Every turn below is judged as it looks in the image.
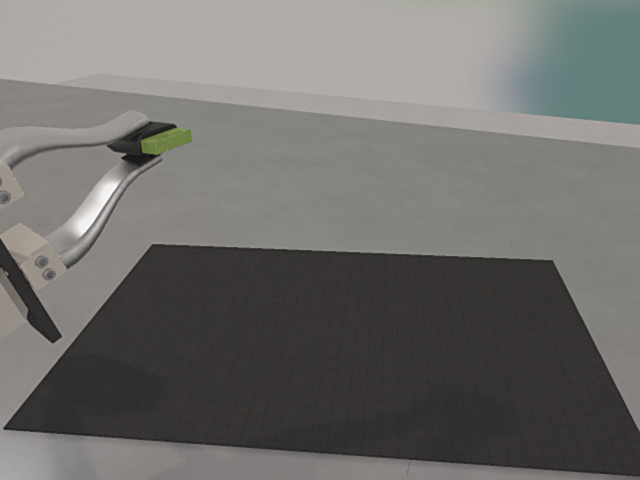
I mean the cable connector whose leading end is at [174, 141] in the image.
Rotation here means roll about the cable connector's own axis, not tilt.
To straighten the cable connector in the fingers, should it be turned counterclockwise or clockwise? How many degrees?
17 degrees counterclockwise
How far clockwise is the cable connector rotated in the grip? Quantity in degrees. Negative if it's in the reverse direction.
17
